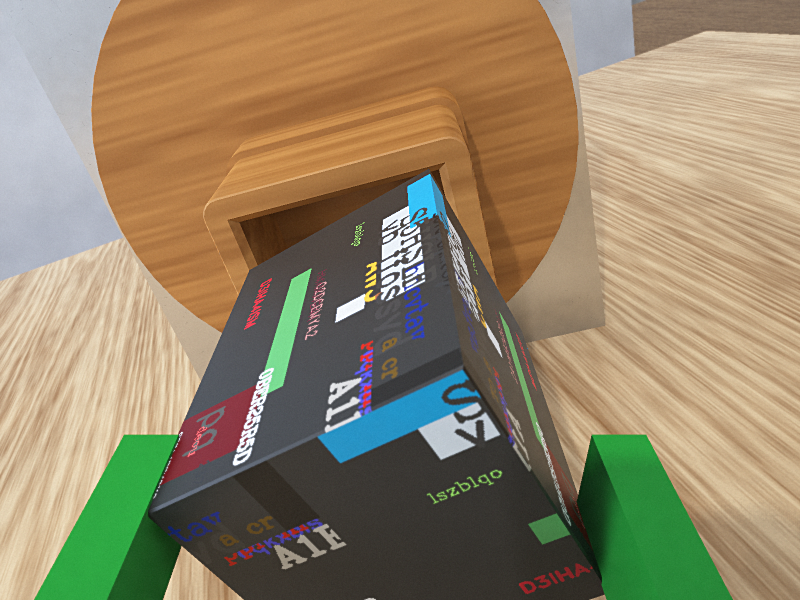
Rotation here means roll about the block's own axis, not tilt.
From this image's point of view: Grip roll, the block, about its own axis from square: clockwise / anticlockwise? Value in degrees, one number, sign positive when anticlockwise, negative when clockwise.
30.6
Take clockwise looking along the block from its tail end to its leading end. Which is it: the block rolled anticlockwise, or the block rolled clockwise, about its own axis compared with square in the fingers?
anticlockwise
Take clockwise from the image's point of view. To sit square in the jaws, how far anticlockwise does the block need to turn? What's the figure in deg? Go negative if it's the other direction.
-30.6
